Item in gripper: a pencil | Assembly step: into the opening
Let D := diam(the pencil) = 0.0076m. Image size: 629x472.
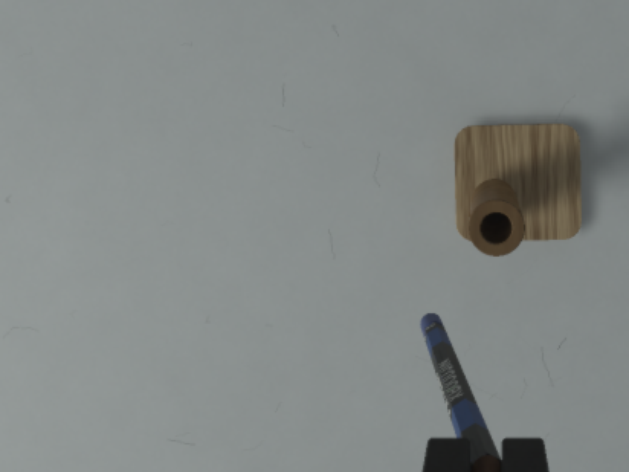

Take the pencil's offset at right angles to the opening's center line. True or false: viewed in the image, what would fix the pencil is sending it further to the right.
True
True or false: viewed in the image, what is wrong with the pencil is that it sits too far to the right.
False
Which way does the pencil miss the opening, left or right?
left
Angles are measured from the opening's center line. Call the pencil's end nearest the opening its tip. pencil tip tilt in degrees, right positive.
-12
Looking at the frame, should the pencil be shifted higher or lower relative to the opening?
Higher
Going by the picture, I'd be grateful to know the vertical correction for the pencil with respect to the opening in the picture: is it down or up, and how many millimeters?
Up, 33.1 mm
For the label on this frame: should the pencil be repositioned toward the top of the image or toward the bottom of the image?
Top
